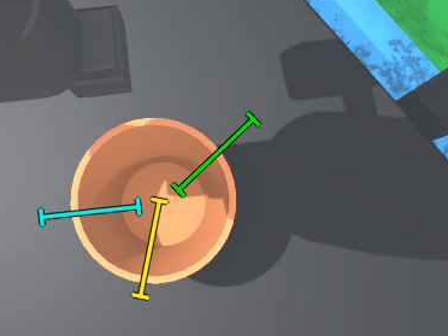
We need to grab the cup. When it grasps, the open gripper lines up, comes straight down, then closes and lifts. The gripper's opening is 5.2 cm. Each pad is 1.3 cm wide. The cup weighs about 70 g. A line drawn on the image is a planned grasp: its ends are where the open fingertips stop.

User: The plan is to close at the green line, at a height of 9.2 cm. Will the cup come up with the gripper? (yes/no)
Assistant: no
